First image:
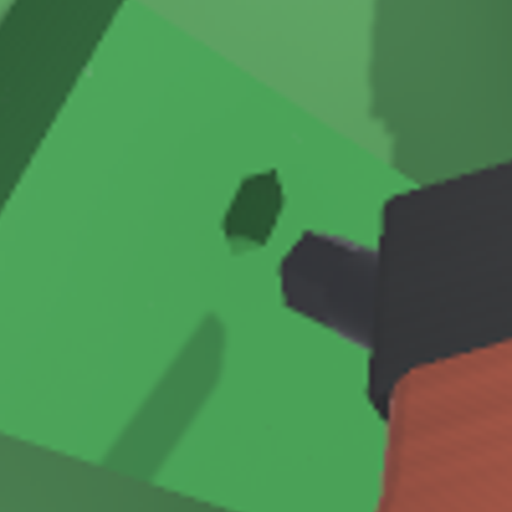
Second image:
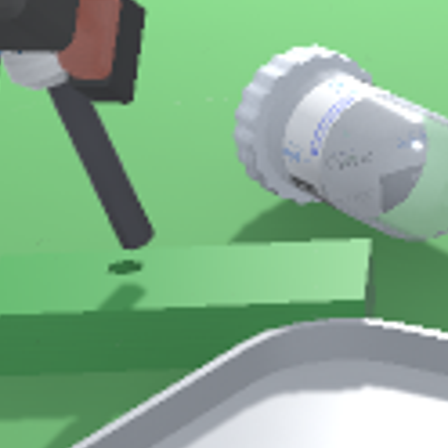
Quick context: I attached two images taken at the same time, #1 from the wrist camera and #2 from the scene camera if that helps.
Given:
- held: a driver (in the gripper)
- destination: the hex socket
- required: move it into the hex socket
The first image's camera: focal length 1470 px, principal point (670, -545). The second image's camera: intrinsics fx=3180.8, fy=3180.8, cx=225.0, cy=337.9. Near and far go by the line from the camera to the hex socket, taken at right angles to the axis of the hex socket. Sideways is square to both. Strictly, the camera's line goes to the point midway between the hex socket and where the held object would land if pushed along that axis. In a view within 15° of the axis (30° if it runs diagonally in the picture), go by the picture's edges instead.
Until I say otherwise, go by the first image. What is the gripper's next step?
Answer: Tilt the driver's tail end 18.4 deg farther from the camera, pivoting on its tip. Turn it 16.2 deg counterclockwise, as seen from its tail end. Move the driver 3 mm up in the image and 4 mm closer to the camera. Then slide it straight in.
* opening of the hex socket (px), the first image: (254, 212)
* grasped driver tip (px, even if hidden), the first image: (309, 269)
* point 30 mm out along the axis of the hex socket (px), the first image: (486, 305)
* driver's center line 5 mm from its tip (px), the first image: (334, 280)
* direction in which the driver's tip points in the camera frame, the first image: [-0.66, 0.19, 0.73]
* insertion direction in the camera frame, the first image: [-0.84, 0.00, 0.54]
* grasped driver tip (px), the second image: (139, 242)
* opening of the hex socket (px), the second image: (125, 267)
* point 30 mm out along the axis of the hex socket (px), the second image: (111, 134)
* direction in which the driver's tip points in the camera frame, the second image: [0.40, 0.84, 0.37]
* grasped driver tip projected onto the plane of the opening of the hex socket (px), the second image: (142, 271)
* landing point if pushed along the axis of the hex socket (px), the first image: (264, 250)

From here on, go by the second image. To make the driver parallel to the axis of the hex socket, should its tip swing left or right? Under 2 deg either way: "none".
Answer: left

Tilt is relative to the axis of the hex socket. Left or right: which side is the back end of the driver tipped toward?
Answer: Left

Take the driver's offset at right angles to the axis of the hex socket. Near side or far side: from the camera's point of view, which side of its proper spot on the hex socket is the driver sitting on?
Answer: Near side

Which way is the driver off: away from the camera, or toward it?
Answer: toward
